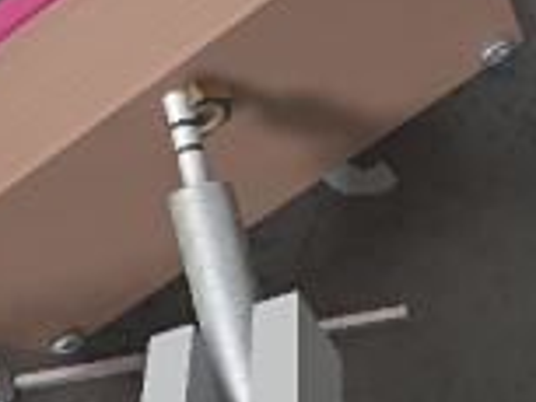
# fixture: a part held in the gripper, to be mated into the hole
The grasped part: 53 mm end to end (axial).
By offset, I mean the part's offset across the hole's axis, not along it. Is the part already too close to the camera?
Yes
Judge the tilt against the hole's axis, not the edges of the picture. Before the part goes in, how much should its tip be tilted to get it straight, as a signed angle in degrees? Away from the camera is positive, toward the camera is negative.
+9°
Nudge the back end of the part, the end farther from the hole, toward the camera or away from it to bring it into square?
Toward the camera
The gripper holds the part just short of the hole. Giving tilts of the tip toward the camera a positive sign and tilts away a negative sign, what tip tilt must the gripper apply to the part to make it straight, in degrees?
-9°
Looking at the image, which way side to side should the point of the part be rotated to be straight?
Left
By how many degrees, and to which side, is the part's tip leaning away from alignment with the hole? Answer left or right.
14 degrees, right
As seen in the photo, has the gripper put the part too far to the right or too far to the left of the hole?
It has put it too far to the left.
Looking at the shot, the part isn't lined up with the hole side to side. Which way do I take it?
Right
